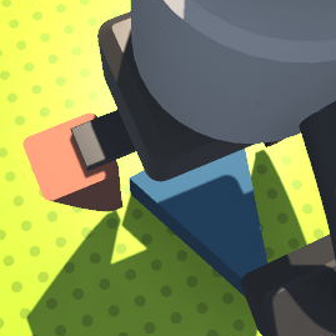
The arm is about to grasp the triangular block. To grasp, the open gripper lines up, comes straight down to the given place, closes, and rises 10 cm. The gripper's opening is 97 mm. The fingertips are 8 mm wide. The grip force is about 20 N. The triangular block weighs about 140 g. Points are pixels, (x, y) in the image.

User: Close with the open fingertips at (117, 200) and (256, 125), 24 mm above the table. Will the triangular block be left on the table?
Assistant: No.
